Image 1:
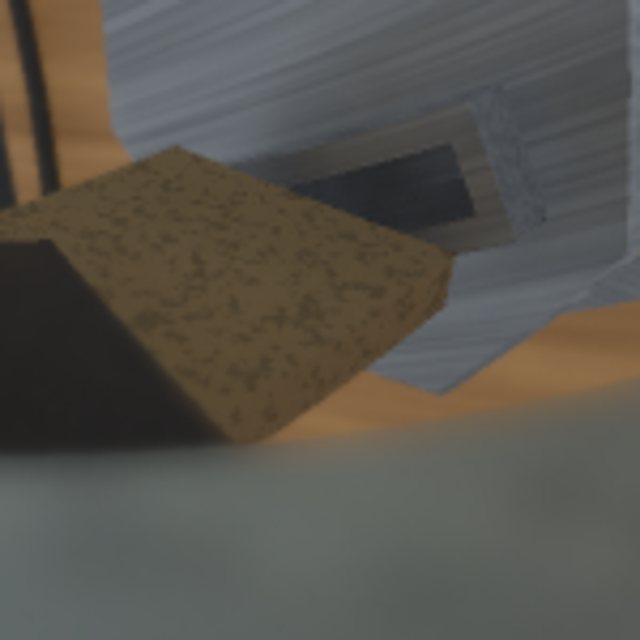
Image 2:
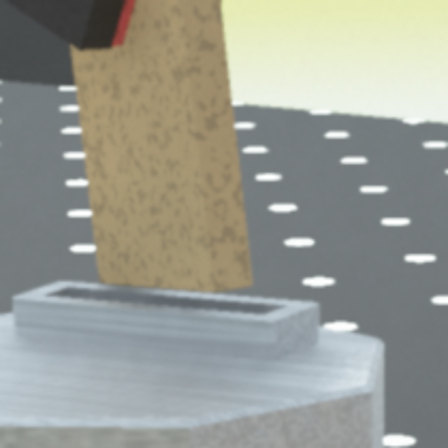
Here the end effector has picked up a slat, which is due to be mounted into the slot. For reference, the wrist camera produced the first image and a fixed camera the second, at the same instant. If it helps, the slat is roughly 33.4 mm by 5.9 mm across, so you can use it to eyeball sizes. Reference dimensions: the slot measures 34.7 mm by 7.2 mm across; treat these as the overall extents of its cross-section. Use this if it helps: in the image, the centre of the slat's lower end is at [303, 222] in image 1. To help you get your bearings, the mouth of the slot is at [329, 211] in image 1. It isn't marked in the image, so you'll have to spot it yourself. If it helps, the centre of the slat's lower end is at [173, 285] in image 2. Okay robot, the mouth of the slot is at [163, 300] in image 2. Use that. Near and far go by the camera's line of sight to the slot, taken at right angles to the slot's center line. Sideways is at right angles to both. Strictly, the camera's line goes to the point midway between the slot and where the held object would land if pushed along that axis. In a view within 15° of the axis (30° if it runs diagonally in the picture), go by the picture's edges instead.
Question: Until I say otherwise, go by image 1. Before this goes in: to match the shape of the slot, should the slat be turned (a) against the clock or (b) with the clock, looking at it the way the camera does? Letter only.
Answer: a
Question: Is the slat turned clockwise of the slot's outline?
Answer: Yes.
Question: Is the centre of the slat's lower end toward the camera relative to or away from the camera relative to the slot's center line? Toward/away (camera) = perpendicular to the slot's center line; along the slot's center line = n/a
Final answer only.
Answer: Away
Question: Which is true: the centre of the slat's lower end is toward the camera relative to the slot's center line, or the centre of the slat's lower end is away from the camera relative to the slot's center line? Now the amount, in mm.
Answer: Away, 2 mm
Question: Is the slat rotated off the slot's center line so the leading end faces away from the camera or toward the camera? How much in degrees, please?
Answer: Away, 7°
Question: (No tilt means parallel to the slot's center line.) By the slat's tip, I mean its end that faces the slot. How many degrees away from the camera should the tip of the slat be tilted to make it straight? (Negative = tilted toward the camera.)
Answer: -7°
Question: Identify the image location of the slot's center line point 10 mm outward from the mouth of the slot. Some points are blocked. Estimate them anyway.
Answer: [257, 247]
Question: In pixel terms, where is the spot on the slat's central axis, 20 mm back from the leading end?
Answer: [164, 297]
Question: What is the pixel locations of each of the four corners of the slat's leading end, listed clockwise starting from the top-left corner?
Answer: [177, 144], [457, 251], [446, 306], [172, 193]
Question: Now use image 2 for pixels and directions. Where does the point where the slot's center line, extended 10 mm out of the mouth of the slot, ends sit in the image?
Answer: [162, 228]
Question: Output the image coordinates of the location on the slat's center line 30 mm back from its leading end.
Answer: [148, 64]
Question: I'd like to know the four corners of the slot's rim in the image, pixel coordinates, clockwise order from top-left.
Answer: [42, 295], [68, 286], [288, 305], [264, 315]
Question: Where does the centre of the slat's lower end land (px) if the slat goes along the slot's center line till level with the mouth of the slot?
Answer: [174, 301]
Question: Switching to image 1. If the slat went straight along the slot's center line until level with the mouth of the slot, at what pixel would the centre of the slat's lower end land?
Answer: [318, 215]
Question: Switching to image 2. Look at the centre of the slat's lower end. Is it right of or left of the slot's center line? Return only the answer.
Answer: Right
